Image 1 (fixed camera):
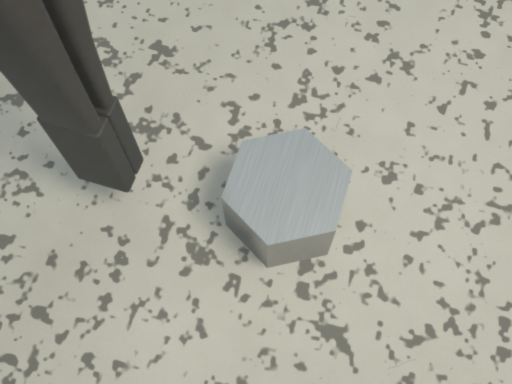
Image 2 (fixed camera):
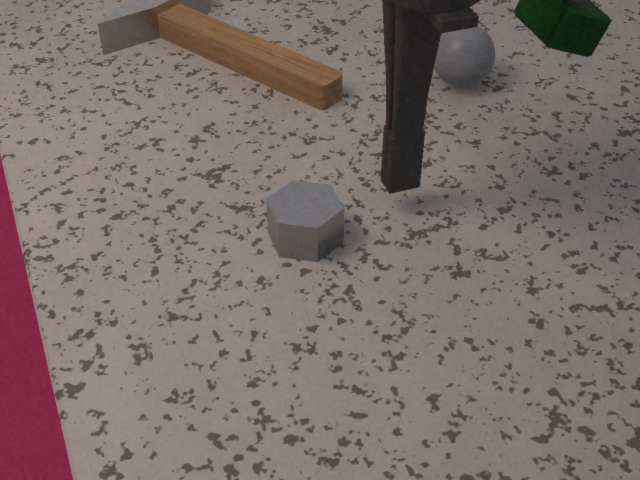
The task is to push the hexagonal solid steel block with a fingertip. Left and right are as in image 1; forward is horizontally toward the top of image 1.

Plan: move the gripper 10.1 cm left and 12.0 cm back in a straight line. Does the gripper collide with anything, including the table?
No.
